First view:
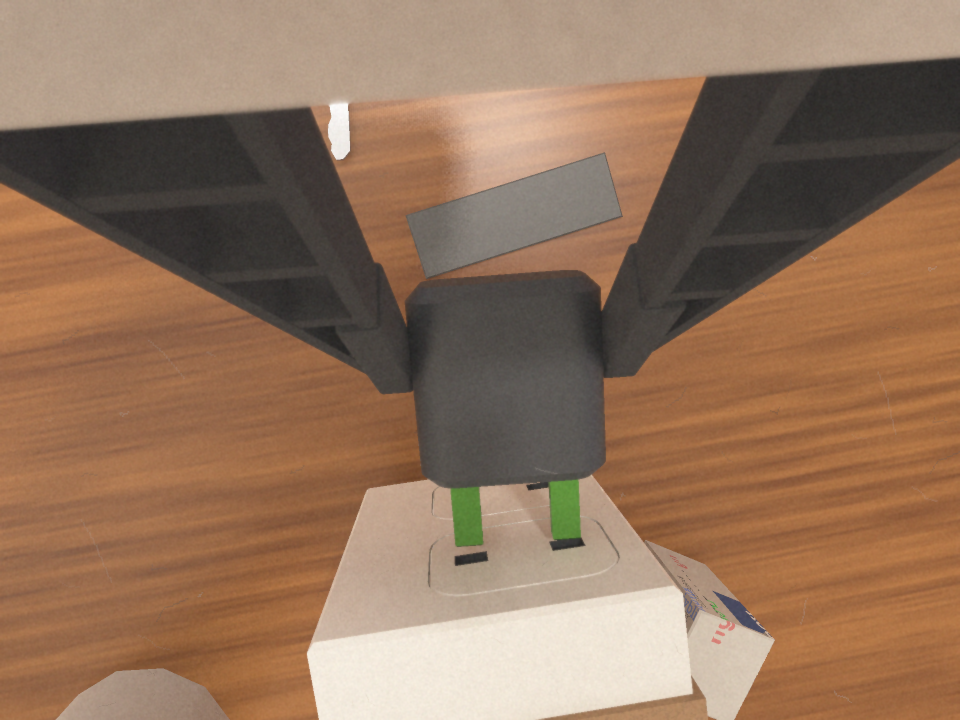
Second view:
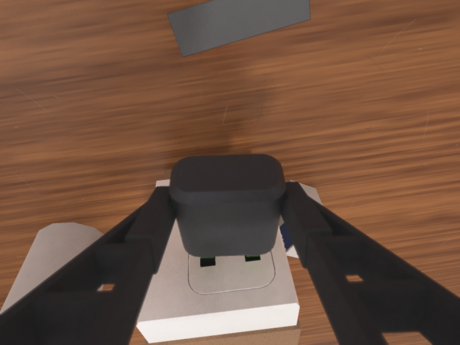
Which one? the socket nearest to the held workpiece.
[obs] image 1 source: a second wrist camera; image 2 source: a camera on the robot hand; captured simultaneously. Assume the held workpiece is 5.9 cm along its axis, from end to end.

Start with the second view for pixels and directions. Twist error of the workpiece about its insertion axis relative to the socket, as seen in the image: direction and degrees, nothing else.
clockwise 3°

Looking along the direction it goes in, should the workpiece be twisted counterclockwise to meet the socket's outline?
Yes.

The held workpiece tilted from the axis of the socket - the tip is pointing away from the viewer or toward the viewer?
Away

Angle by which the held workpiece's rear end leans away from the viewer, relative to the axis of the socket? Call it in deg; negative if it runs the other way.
-5

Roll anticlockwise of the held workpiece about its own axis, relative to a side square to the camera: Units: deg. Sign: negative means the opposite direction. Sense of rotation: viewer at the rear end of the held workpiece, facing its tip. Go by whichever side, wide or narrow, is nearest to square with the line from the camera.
0

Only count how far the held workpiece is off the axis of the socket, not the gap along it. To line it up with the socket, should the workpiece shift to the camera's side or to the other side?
the camera's side

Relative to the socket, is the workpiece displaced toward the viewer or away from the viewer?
Away from the viewer

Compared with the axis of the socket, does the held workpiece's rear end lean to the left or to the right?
Right
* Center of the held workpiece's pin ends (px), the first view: [517, 539]
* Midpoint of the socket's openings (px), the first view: [519, 551]
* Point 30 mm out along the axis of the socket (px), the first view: [502, 422]
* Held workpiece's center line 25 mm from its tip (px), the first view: [510, 435]
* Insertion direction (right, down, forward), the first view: [0.13, 0.98, 0.13]
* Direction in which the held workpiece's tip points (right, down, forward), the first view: [0.07, 0.97, 0.22]
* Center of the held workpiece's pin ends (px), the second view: [229, 254]
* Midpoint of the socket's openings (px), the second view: [230, 258]
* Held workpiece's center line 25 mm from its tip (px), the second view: [228, 226]
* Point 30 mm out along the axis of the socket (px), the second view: [224, 220]
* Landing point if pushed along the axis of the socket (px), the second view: [230, 256]
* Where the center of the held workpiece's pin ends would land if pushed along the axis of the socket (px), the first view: [518, 548]
